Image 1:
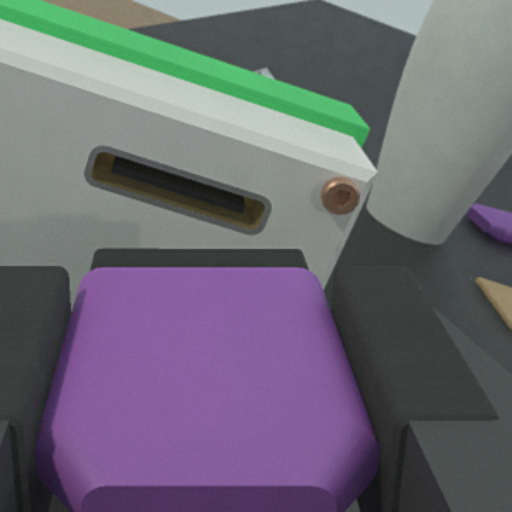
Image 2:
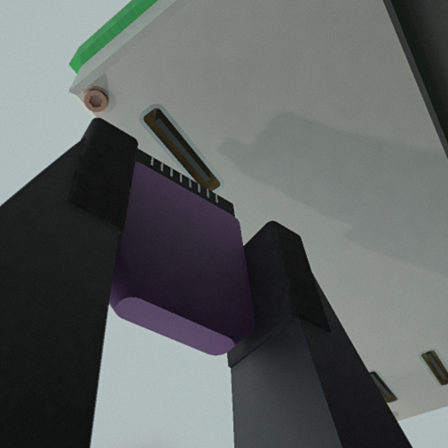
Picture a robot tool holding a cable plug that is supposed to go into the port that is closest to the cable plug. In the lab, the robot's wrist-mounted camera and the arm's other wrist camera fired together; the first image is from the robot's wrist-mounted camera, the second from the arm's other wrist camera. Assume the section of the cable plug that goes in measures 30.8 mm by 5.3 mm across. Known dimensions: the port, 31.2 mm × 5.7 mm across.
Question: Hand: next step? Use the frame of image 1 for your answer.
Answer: Roll the cable plug 19° clockwise, as seen from its rear end. Shift the cable plug 3.0 mm to the left and 2.5 mm toward the viewer. Then push it straight in.
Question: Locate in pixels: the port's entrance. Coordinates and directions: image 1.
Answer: (178, 191)
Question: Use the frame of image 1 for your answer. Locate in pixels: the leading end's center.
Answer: (198, 263)
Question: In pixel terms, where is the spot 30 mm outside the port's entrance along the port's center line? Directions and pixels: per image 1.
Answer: (177, 279)
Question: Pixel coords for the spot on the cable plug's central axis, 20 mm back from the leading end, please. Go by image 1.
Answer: (201, 345)
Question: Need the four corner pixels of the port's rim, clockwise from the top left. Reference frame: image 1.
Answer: (98, 149), (267, 203), (256, 231), (88, 178)
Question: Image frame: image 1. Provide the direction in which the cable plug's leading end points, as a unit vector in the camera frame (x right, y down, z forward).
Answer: [0.00, -0.30, 0.95]
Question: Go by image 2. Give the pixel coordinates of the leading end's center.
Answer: (179, 182)
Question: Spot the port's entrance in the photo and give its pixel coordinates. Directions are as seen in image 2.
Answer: (184, 153)
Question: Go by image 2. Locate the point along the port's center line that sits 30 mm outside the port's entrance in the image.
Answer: (184, 216)
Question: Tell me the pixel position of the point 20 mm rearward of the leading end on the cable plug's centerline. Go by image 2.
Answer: (178, 235)
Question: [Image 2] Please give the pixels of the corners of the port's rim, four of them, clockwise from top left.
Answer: (141, 118), (157, 105), (222, 185), (206, 194)
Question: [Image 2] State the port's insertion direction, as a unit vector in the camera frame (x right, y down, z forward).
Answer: [0.00, -0.64, 0.76]
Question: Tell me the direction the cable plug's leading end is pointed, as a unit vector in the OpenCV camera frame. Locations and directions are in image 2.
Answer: [0.00, -0.65, 0.76]
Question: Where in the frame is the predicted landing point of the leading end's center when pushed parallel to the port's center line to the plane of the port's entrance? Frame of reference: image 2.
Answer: (179, 141)
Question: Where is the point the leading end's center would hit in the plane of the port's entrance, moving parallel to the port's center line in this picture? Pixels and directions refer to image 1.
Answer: (196, 203)
